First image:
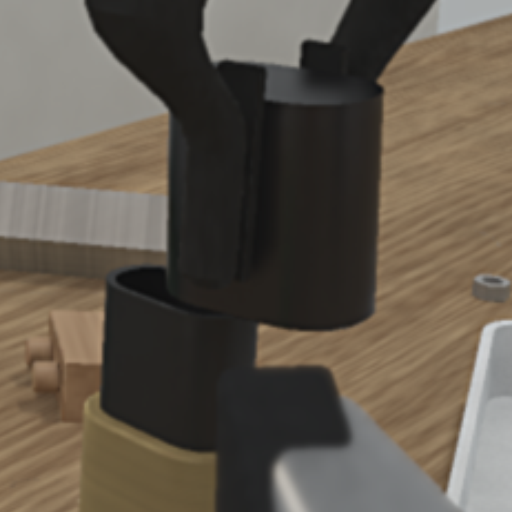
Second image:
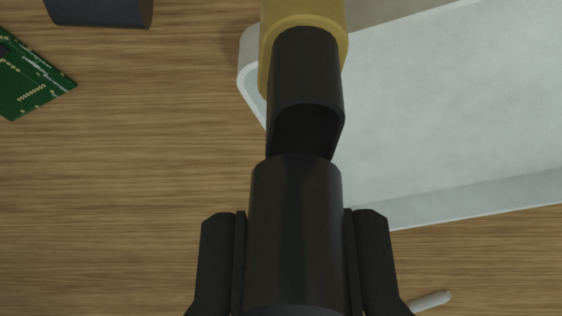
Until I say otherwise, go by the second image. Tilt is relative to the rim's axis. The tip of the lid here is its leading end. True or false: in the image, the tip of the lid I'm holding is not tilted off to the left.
True
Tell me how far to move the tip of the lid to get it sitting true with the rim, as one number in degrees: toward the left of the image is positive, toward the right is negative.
2°
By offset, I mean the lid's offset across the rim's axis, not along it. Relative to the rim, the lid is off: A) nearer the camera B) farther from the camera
B
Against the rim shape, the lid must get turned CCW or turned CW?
CW
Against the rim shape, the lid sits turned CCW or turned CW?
CCW
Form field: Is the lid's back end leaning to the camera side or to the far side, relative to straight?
The back end leans 2° to the camera side.
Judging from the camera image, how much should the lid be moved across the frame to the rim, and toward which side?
1.7 mm toward the right
